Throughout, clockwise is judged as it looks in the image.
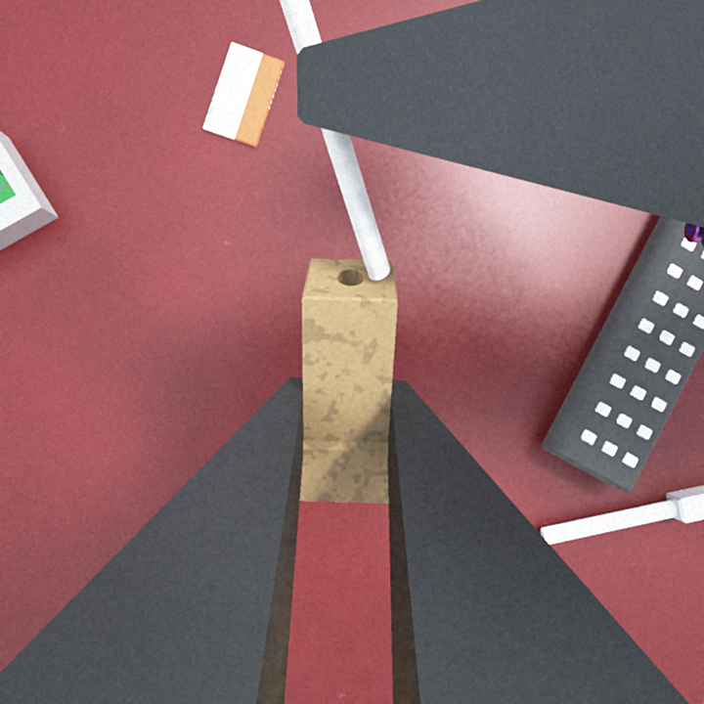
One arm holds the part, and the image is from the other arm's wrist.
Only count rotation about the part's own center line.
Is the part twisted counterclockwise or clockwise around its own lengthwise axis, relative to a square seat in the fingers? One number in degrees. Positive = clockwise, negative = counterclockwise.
2
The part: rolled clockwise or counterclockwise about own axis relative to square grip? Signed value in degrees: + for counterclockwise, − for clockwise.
-2
